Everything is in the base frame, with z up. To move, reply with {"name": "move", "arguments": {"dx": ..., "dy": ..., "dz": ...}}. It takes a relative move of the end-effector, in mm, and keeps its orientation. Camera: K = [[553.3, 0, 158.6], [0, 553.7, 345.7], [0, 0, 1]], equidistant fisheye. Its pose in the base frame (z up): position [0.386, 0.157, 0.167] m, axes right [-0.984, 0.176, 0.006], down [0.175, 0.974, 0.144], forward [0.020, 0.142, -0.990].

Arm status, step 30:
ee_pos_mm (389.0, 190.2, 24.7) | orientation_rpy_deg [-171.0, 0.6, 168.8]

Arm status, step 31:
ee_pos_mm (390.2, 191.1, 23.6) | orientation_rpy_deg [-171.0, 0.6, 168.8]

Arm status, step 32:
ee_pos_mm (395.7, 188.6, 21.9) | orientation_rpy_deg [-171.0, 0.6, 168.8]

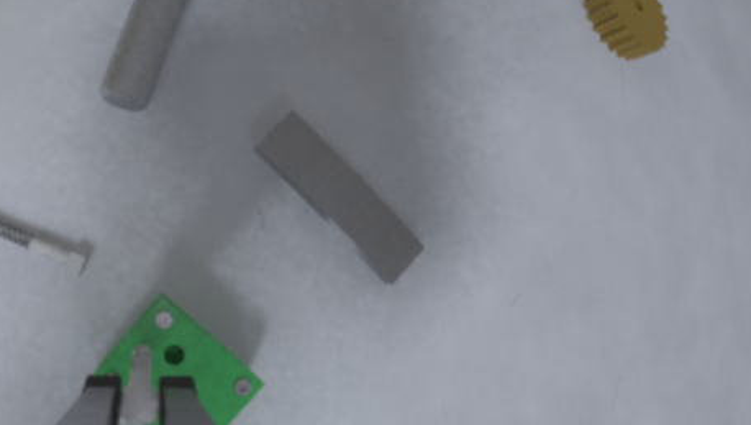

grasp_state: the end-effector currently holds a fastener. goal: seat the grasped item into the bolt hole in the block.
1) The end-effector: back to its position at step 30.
{"name": "move", "arguments": {"dx": -6.7, "dy": 1.6, "dz": 2.8}}
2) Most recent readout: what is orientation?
[-171.0, 0.6, 168.8]
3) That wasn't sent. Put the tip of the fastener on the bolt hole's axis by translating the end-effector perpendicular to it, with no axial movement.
{"name": "move", "arguments": {"dx": -10.1, "dy": 2.5, "dz": 0.0}}
